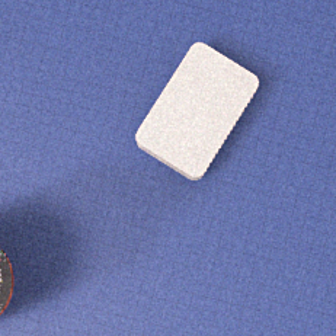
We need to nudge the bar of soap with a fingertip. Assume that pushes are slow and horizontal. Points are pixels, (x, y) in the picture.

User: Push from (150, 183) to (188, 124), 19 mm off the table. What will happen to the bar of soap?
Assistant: It slides along with almost no turn.
